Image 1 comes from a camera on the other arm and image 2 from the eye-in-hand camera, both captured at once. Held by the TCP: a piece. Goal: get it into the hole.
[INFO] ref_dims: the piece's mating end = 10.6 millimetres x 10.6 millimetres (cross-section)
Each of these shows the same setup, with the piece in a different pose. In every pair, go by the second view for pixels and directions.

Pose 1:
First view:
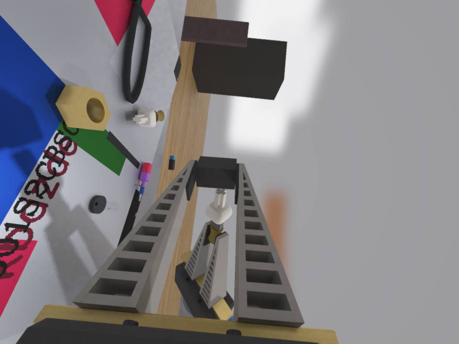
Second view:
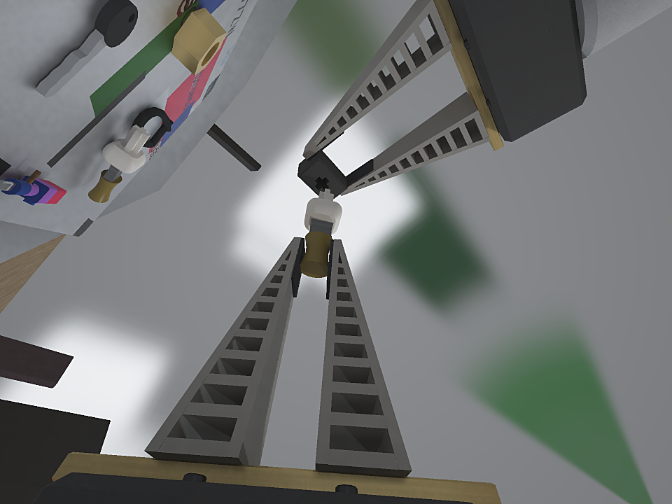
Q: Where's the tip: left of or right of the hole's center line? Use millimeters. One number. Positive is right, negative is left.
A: 3.1
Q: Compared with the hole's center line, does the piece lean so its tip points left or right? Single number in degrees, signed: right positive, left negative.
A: 6
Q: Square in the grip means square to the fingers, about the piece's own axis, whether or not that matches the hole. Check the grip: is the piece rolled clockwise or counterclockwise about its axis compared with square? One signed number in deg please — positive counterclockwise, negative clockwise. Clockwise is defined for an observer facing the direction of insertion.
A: -11
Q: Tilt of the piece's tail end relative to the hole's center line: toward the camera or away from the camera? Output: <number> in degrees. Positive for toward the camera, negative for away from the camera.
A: 0
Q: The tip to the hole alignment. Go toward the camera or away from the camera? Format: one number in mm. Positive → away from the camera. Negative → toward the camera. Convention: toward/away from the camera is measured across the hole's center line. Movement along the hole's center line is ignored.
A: -3.5
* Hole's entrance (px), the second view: (321, 183)
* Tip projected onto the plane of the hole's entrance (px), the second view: (326, 187)
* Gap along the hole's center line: 10.1 mm

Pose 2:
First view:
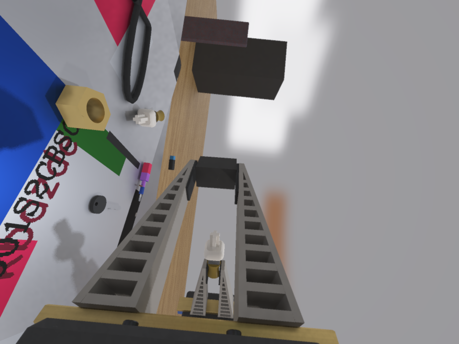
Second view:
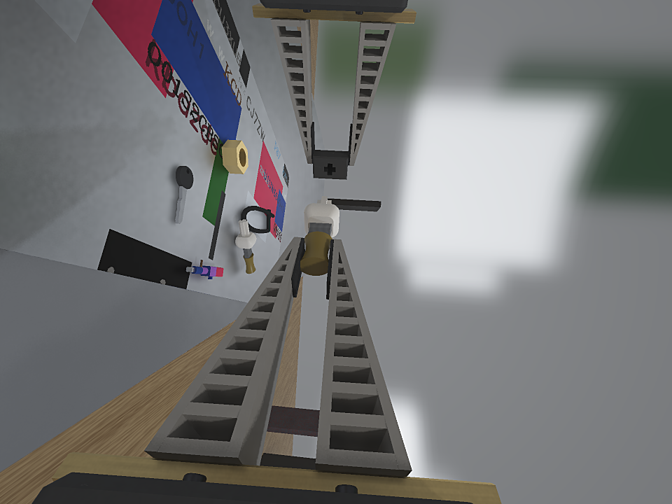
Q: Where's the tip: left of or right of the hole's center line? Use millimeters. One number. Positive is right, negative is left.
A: 0.0
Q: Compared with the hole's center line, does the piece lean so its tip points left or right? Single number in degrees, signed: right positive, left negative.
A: 0
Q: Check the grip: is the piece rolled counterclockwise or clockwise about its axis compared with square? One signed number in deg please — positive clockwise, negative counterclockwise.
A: 0
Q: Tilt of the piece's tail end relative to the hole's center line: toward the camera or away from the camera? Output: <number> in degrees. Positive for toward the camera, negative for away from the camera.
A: 0
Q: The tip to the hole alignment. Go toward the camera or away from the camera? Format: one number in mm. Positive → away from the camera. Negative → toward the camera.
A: 0.0
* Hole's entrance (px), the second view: (329, 169)
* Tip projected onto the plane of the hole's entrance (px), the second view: (329, 169)
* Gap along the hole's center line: 69.0 mm

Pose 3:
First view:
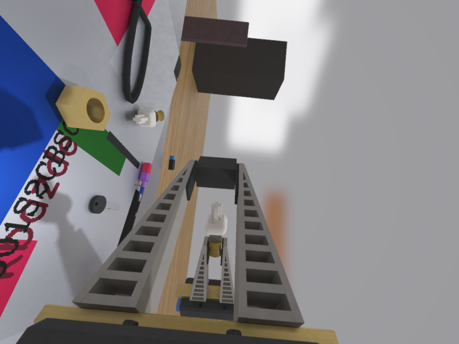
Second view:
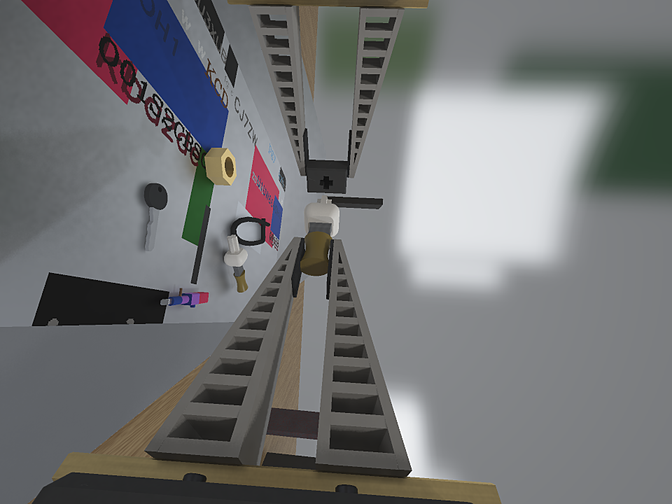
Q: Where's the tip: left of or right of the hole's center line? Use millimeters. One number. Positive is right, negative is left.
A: 1.1
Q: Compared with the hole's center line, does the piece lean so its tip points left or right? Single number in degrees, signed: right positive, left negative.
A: 0
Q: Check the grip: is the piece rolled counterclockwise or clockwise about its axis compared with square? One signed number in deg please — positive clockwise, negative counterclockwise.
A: 0
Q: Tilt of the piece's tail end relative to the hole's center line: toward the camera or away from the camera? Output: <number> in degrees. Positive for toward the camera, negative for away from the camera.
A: 0
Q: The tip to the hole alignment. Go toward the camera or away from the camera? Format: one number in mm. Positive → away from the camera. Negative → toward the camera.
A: -2.1
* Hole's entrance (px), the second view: (326, 182)
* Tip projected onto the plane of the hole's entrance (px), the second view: (327, 185)
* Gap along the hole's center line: 28.7 mm

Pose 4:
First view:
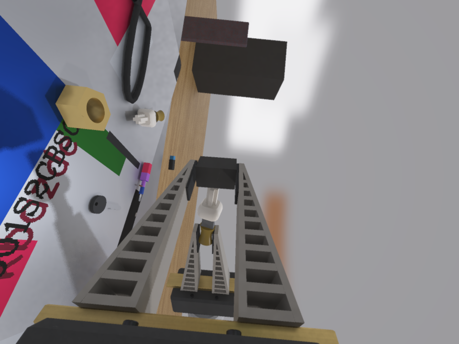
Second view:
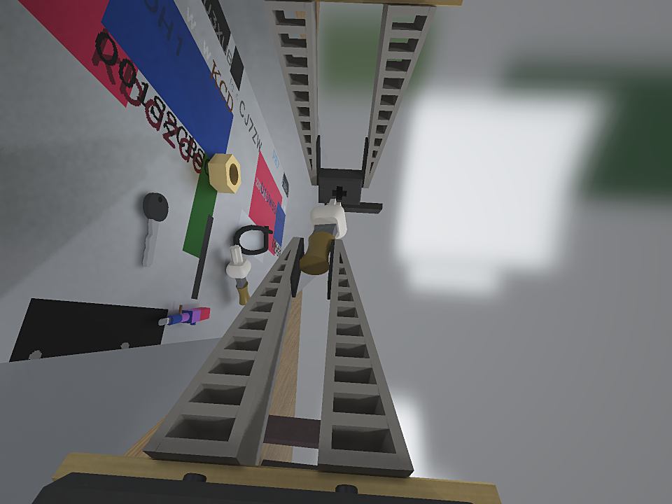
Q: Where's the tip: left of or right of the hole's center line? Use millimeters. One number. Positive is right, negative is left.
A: -3.1
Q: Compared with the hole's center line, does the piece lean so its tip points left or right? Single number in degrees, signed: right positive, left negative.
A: 6
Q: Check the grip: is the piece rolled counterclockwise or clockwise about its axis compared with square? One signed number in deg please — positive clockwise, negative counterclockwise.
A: -11
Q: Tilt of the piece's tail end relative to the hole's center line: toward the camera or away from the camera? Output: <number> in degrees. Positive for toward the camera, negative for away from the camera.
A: 1
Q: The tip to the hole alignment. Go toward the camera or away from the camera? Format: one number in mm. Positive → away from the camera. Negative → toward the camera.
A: -5.2
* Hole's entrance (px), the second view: (339, 193)
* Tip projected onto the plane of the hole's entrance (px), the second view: (334, 199)
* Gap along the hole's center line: 10.1 mm

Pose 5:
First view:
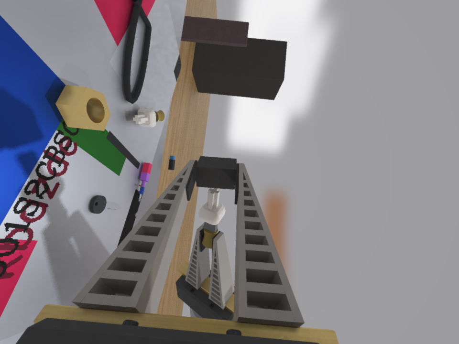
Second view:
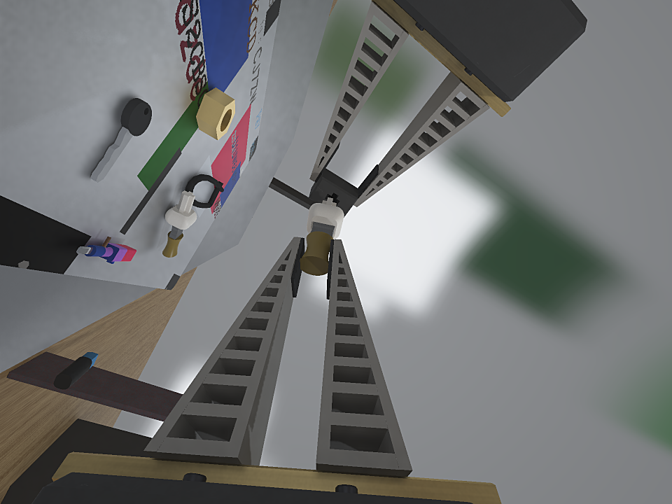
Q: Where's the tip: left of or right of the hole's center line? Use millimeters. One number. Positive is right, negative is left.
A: -1.9
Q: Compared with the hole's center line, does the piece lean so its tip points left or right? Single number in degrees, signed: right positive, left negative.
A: 3
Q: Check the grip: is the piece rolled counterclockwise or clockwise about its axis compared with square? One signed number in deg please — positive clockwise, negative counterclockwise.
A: 8
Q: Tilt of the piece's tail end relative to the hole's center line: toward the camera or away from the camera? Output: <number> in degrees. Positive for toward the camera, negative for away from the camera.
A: 1
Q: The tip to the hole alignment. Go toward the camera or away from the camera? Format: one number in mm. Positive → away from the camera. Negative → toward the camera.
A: 1.2
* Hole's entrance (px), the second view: (332, 199)
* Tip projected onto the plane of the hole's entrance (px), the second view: (330, 198)
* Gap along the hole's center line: 9.8 mm
